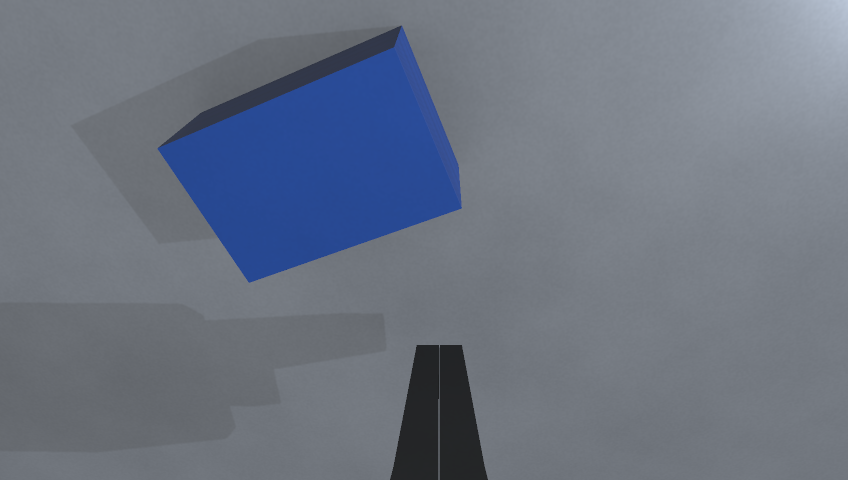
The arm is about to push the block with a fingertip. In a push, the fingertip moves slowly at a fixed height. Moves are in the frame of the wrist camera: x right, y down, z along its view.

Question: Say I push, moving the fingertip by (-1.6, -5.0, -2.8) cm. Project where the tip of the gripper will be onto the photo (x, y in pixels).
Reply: (348, 112)

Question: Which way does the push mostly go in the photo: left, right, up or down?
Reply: up

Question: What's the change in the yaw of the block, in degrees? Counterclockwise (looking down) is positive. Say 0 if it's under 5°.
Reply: 46
